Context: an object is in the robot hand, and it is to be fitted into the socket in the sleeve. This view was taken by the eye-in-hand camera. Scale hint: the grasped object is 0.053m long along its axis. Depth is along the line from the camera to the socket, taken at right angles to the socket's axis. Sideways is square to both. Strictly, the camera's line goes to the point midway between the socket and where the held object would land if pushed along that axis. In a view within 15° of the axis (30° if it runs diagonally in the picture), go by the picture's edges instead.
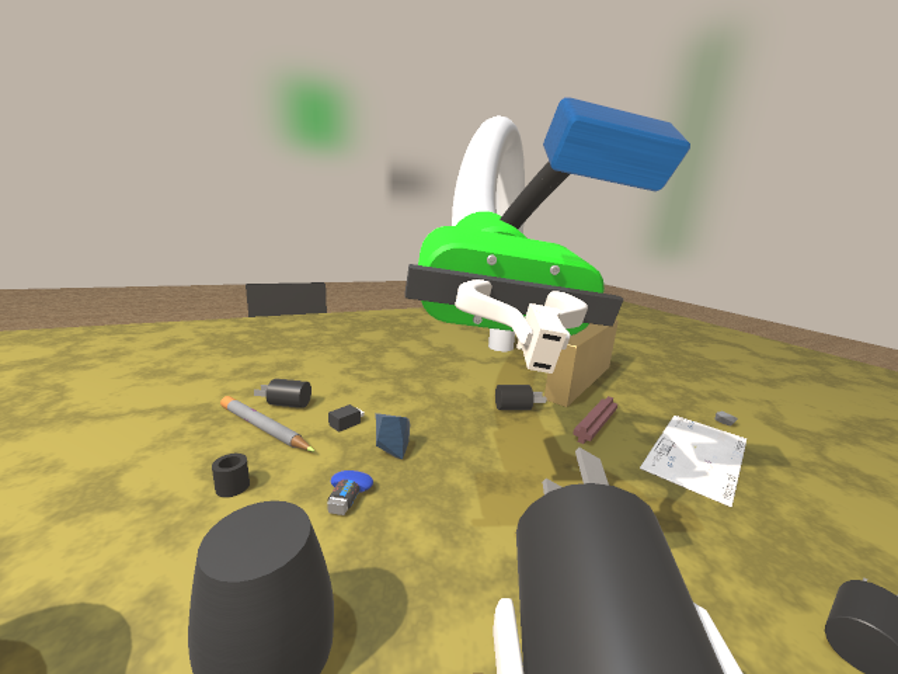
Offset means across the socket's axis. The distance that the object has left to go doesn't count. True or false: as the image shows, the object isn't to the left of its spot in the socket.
False
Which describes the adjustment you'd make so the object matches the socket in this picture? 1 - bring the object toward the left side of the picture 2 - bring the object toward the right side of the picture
2
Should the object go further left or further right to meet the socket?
right
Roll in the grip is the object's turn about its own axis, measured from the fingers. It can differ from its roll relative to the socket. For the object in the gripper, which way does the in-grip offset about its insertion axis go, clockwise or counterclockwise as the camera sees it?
clockwise
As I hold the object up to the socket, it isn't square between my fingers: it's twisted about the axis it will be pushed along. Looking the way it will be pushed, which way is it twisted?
Clockwise
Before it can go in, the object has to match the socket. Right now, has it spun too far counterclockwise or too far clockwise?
clockwise
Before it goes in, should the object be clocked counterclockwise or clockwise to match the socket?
counterclockwise
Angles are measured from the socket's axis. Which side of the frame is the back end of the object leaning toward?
Left
